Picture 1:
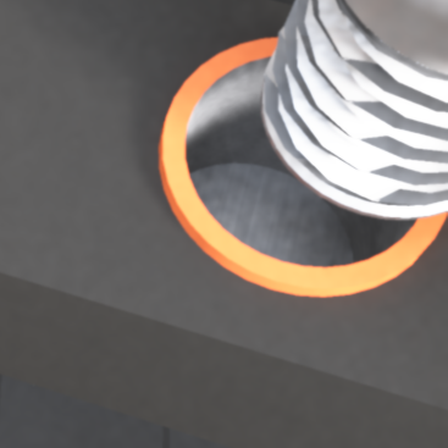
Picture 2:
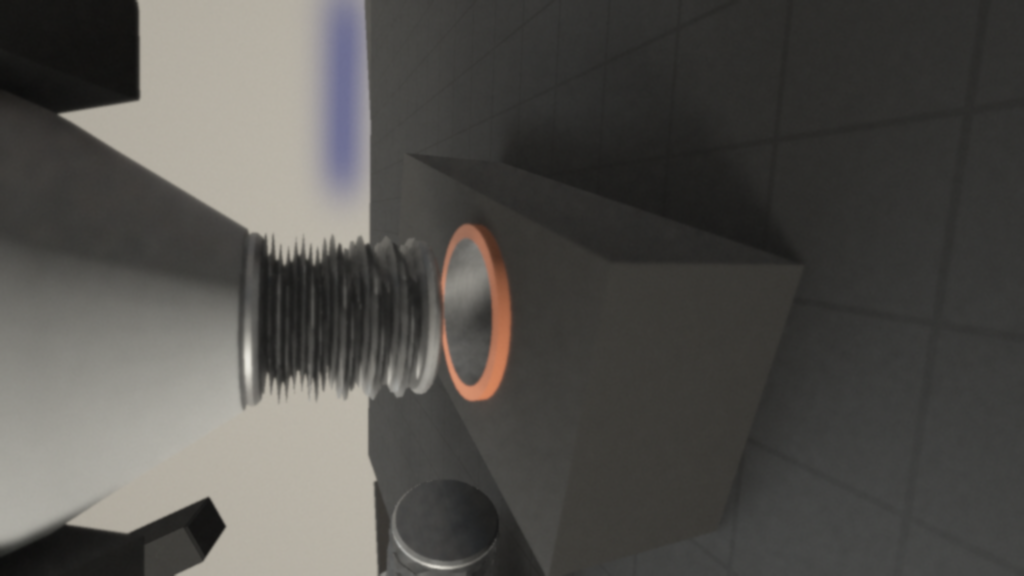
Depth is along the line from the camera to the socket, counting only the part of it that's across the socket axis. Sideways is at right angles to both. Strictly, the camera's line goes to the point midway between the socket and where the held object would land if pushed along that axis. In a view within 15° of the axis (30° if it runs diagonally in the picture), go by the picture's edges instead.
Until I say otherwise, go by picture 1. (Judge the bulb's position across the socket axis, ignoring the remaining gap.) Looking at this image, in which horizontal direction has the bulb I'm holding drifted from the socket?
To the right.
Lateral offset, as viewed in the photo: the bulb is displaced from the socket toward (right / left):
Right
